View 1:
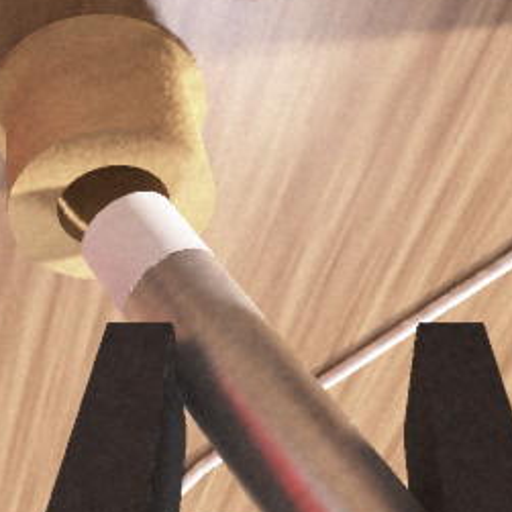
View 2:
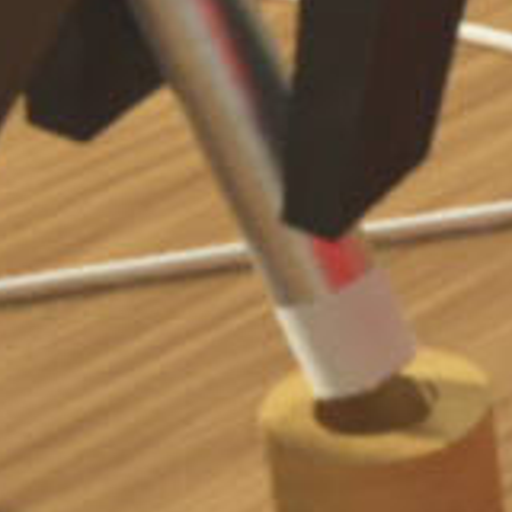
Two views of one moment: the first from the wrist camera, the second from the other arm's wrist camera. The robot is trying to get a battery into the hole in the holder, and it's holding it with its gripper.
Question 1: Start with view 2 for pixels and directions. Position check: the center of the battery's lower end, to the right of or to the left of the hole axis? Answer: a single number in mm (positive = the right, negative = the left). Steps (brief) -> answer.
Tip at x=368, y=373, hole at x=375, y=404
Gap along the axis ≈ 2.7 mm
Pushed straight in, it lands at x=372, y=398
Its miss has a component of 2.3 px to the left
Scale that way ≈ 10.84 px/mm
Offset = 2.3 / 10.84 = 0.2 mm
Final answer: -0.2
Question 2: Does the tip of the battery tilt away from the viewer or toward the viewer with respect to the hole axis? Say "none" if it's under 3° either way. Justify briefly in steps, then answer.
If it were straight, the battery would be seen about 61° from end-on
It's seen about 74° from end-on
Its rear end leans 74 - 61 = 13° away from the viewer, so its tip points toward the viewer
Final answer: toward
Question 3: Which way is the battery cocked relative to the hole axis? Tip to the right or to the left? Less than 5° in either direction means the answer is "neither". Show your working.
Tip at x=368, y=373
30 mm back along its center line: x=233, y=85
If it were straight, that would be at x=328, y=82
The difference has a component of 96.2 px to the left
At about 11.36 px/mm, that's 96.2 / 11.36 = 8.5 mm
Its rear end leans asin(8.5 / 30) = 16° that way, so its tip points to the right
Final answer: right
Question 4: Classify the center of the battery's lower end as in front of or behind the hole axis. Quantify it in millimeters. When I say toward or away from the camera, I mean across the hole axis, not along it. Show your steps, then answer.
View 2: tip at x=368, y=373, hole at x=375, y=404
View 1: tip at x=126, y=230, hole at x=114, y=207
Let g be the gap along the axis, d the offset away from view 2's camera, and s the offset to the right in view 2
s ≈ -0.2 mm
In view 2 it looks 3.0 mm out along the axis: 0.87 g + 0.5 d = 3.0
In view 1 it looks 0.9 mm across the axis (right is positive): 0.56 d - 0.83 s = 0.9
Solving: g = 2.7 mm, d = 1.3 mm
Final answer: 1.3 mm behind
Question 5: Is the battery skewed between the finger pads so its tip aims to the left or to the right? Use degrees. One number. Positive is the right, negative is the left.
35
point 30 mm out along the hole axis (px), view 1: x=151, y=457
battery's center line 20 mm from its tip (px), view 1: x=227, y=363
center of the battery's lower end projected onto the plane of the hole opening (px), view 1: x=123, y=212
